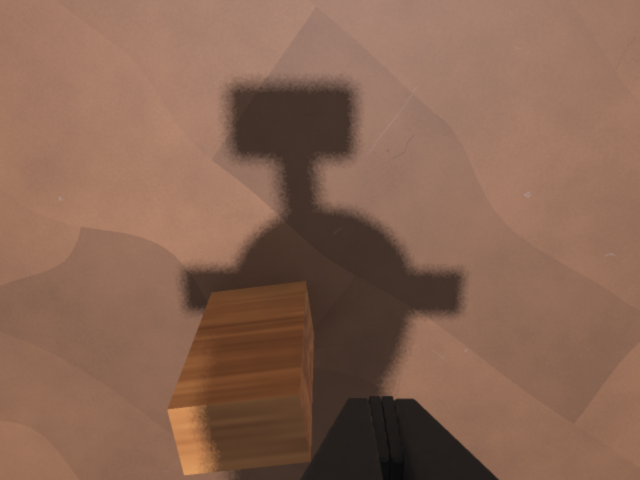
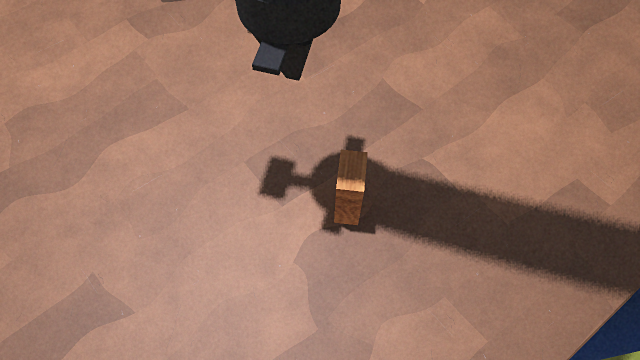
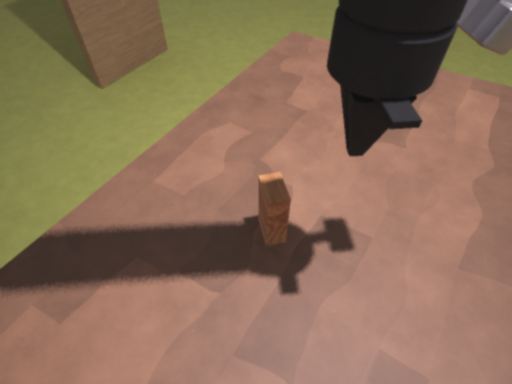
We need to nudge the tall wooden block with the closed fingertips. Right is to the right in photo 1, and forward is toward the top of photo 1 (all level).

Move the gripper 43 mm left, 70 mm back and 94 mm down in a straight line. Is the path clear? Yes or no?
No
